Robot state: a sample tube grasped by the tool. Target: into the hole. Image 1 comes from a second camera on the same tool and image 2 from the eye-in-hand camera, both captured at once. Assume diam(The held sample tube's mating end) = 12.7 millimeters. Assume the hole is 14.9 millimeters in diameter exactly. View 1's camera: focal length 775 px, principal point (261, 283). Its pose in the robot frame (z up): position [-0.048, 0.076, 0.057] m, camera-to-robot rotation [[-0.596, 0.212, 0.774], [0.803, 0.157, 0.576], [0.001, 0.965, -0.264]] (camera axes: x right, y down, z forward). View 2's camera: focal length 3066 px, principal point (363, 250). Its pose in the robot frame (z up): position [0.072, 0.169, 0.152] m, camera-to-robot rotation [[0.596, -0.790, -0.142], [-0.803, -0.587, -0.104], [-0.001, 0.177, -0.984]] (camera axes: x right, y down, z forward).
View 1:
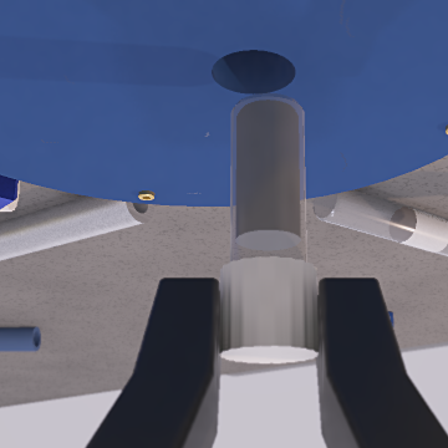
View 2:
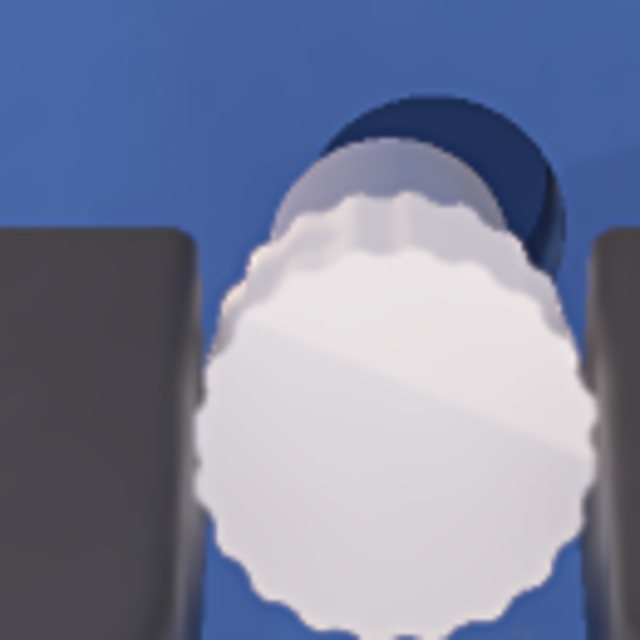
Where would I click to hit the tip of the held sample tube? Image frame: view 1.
(267, 109)

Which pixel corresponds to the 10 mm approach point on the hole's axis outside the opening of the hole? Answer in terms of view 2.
(436, 260)

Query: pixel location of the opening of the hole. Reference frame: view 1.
(253, 73)

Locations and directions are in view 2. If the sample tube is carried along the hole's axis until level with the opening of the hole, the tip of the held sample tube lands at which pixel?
(388, 231)

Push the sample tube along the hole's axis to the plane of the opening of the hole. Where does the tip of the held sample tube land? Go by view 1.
(267, 72)

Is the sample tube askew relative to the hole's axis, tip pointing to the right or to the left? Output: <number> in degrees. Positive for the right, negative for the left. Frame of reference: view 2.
0

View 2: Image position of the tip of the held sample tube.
(389, 254)

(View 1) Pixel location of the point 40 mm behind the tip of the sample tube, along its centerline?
(268, 334)

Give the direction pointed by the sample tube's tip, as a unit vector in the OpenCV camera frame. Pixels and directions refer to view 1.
[0.00, -0.97, 0.26]

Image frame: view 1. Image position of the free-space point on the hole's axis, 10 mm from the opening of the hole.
(253, 124)

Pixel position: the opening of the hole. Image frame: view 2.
(432, 228)

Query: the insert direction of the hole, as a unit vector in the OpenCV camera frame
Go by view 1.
[0.00, -0.96, 0.26]

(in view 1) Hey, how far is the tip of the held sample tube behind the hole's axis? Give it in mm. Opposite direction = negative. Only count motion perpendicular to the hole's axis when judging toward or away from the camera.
-0.2

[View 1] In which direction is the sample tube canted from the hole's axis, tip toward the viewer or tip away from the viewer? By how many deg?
0 deg

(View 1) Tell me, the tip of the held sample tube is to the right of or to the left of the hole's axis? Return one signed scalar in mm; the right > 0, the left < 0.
+2.4

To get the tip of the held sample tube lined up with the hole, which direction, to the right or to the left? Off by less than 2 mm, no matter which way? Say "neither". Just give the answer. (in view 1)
Left
